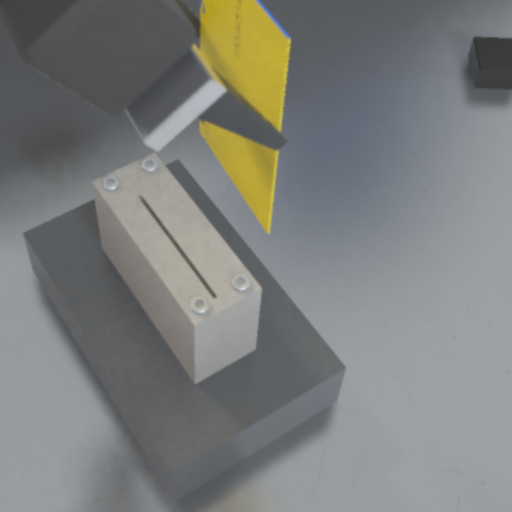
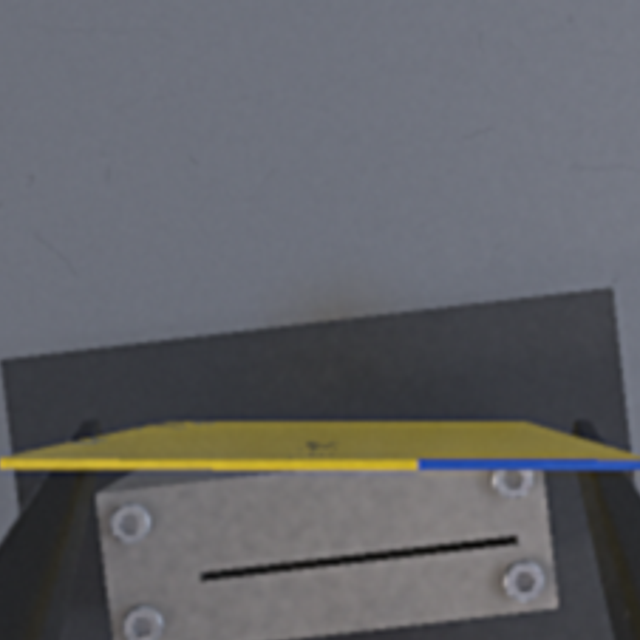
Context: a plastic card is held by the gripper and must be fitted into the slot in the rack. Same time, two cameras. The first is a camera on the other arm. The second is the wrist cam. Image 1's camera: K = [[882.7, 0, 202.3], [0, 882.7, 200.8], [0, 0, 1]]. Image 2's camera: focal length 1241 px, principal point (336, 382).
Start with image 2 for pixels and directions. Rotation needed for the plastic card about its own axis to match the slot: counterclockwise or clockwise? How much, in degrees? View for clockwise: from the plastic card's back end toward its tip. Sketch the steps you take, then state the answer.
Across its tip, its midline runs from (179, 424) to (516, 425)
Matched to the slot, that would run from (180, 444) to (514, 405)
So it's rolled about 7° clockwise
So: counterclockwise, 7°
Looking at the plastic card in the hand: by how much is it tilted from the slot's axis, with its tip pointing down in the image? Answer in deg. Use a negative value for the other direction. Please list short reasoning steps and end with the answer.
Tip at (346, 424)
50 mm back along its center line: (336, 441)
If it were straight, that would be at (350, 451)
The difference has a component of 10.0 px up in the image
At about 8.94 px/mm, that's 10.0 / 8.94 = 1.1 mm
Its back end leans asin(1.1 / 50) = 1° that way, so its tip points down in the image
So: 1
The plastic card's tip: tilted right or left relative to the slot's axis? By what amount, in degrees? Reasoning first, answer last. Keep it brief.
Tip at (346, 424)
50 mm back along its center line: (336, 441)
If it were straight, that would be at (350, 451)
The difference has a component of 14.0 px left
At about 8.96 px/mm, that's 14.0 / 8.96 = 1.6 mm
Its back end leans asin(1.6 / 50) = 2° that way, so its tip points right
So: right, 2°
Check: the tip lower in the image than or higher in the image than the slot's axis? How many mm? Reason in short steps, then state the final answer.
Tip at (346, 424), slot at (359, 558)
Gap along the axis ≈ 22.5 mm
Pushed straight in, it lands at (345, 416)
Its miss has a component of 141.7 px up in the image
Scale that way ≈ 5.86 px/mm
Offset = 141.7 / 5.86 = 24.2 mm
So: higher, 24.2 mm
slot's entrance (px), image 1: (175, 244)
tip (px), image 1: (232, 180)
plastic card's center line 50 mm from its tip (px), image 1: (238, 76)
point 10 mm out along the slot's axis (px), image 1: (175, 228)
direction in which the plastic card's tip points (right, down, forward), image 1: [-0.01, 0.64, 0.77]
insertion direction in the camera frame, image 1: [0.00, 0.61, 0.79]
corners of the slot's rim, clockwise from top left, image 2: (203, 571), (513, 535), (514, 545), (204, 581)
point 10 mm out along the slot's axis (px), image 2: (360, 568)
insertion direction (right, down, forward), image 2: [0.00, -0.03, 1.00]
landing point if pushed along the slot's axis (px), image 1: (231, 217)
